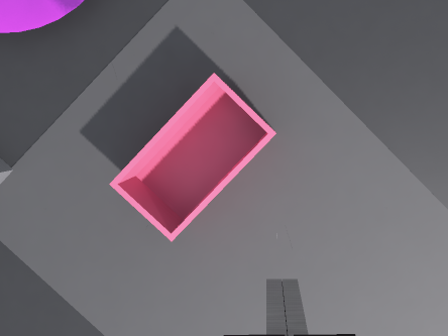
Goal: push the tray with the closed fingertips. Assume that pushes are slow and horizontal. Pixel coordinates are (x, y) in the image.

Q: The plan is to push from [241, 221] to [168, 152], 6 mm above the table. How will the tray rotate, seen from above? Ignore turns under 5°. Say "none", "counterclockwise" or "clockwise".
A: clockwise
